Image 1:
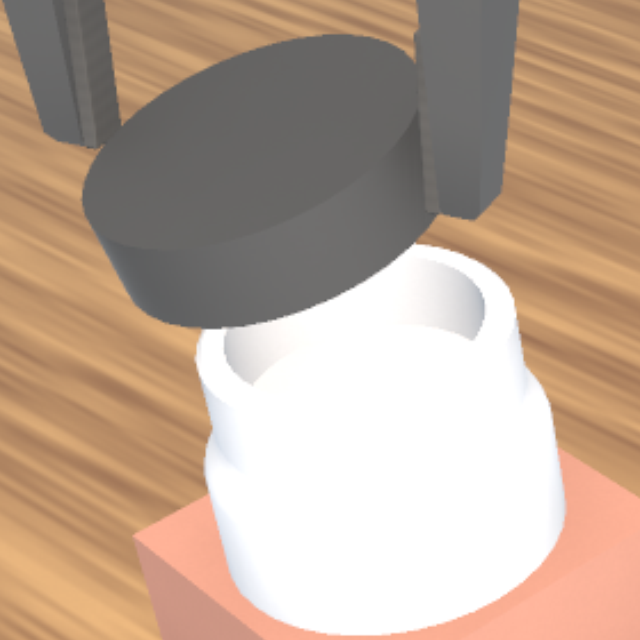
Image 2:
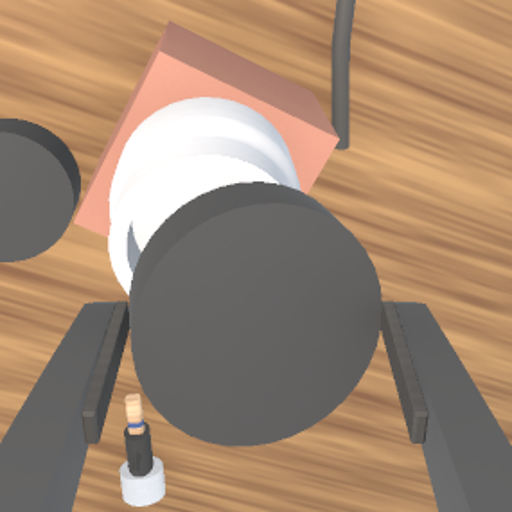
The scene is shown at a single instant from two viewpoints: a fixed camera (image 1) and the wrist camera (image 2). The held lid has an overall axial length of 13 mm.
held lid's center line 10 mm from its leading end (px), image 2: (258, 318)
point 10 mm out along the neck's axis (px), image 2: (207, 271)
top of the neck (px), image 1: (355, 324)
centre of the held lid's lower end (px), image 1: (289, 216)
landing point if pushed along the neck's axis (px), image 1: (310, 309)
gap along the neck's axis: 15.2 mm
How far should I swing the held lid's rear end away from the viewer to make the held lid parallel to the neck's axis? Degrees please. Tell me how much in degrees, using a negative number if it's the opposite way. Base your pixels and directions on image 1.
+1
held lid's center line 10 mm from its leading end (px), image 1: (261, 158)
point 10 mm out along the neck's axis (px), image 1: (342, 263)
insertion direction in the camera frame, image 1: [0.07, 0.81, 0.58]
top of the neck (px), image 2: (206, 247)
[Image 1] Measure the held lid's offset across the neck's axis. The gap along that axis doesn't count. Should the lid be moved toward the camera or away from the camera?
toward the camera
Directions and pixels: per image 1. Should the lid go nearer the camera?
Yes
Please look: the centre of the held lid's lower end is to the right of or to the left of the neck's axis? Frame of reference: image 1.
left
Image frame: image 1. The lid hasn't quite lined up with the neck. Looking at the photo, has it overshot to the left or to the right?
It has overshot to the left.
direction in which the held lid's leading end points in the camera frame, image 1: [0.26, 0.74, 0.62]
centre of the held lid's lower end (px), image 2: (247, 293)
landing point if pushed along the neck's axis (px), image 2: (242, 254)
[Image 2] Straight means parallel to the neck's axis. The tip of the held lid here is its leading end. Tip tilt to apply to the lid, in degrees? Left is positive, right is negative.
-9°
